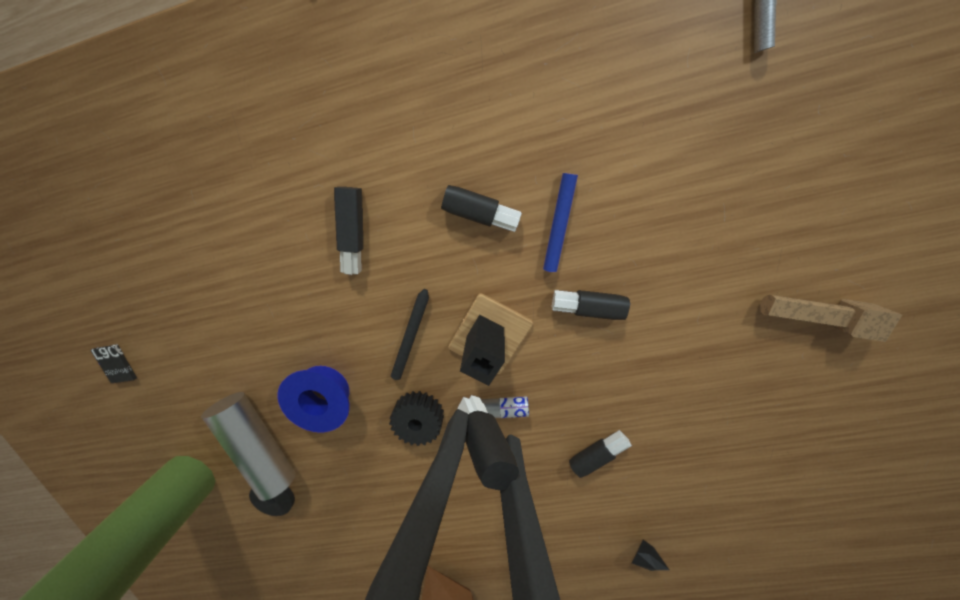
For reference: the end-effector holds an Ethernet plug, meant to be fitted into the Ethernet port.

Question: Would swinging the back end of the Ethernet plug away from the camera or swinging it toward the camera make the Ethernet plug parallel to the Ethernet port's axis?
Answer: away
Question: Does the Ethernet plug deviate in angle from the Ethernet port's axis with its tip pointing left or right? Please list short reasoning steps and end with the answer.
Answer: Tip at (470, 405)
30 mm back along its center line: (487, 446)
If it were straight, that would be at (465, 449)
The difference has a component of 22.1 px right
At about 2.34 px/mm, that's 22.1 / 2.34 = 9.4 mm
Its back end leans asin(9.4 / 30) = 18° that way, so its tip points left
Final answer: left
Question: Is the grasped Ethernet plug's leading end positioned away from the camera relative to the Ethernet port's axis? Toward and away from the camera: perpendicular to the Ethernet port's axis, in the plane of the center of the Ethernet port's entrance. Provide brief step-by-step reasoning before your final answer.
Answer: Tip at (470, 405), Ethernet port at (482, 366)
Gap along the axis ≈ 32.3 mm
Pushed straight in, it lands at (474, 371)
Its miss has a component of 5.2 px away from the camera
Scale that way ≈ 1.49 px/mm
Offset = 5.2 / 1.49 = 3.5 mm
Final answer: yes
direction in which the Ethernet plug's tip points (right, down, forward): [-0.25, -0.32, 0.91]
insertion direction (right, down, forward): [0.07, -0.36, 0.93]
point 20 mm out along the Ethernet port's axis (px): (480, 386)
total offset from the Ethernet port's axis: 5.3 mm
